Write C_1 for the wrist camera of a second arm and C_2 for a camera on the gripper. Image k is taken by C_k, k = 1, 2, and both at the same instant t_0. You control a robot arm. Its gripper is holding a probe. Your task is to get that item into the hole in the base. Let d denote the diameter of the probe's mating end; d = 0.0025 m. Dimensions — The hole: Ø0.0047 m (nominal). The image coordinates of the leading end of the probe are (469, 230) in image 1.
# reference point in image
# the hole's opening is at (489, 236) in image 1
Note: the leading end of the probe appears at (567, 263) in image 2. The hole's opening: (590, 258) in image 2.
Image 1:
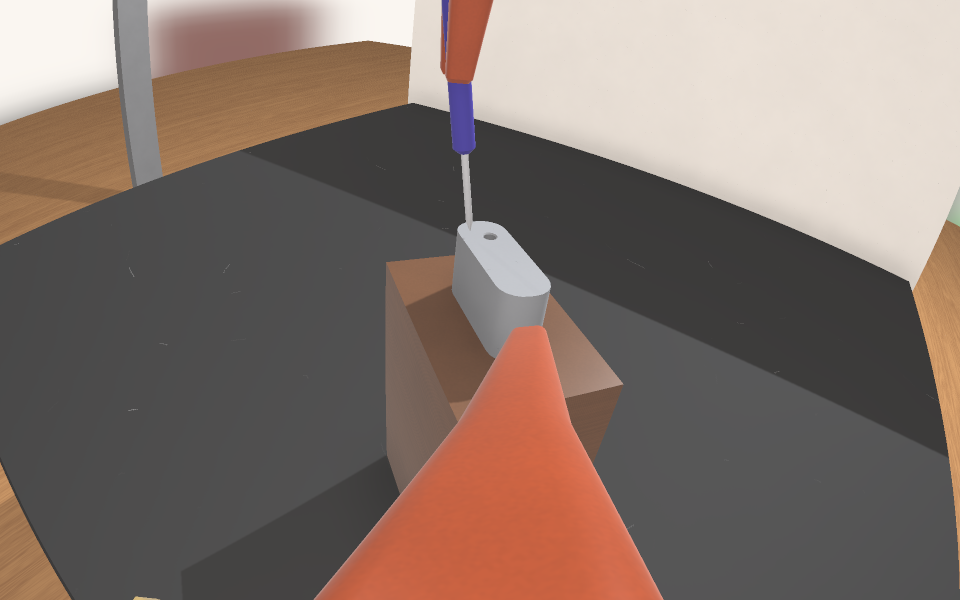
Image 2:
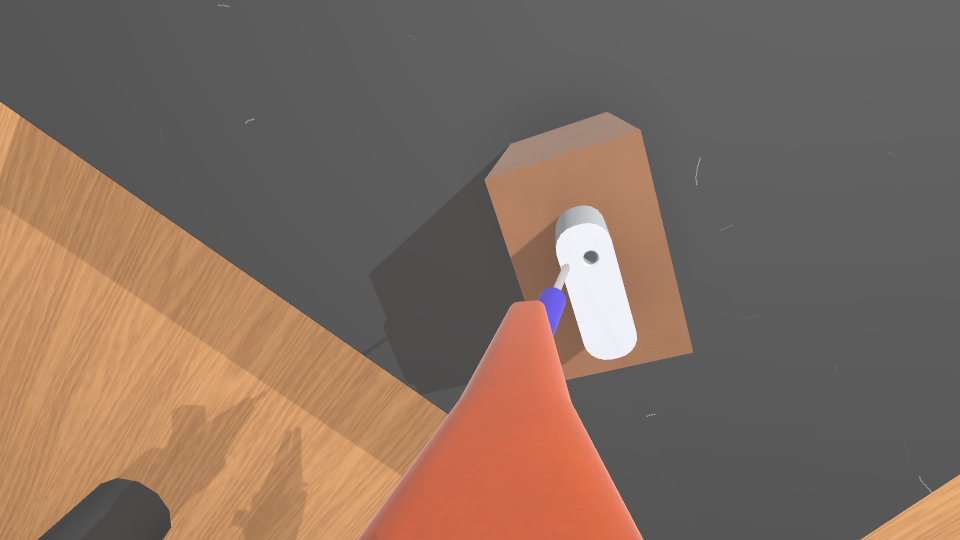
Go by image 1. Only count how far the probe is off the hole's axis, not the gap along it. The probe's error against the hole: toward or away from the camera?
Toward
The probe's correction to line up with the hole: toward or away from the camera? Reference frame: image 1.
Away
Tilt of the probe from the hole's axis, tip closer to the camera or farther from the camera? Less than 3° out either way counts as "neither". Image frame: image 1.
neither
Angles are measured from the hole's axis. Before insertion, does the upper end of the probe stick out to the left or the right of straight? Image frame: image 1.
left
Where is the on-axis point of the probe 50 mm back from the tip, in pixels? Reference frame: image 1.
(460, 94)
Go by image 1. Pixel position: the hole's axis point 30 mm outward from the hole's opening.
(499, 159)
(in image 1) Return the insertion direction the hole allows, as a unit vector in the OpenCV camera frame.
[-0.11, 0.82, 0.56]
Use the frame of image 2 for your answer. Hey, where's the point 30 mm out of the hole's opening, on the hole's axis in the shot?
(597, 291)
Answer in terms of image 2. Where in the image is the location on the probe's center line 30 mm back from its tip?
(553, 297)
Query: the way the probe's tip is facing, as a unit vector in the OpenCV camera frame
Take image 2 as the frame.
[0.29, -0.33, 0.90]
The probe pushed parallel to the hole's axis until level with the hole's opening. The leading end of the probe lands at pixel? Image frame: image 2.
(567, 261)
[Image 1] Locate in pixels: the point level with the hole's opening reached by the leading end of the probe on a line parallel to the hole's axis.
(469, 236)
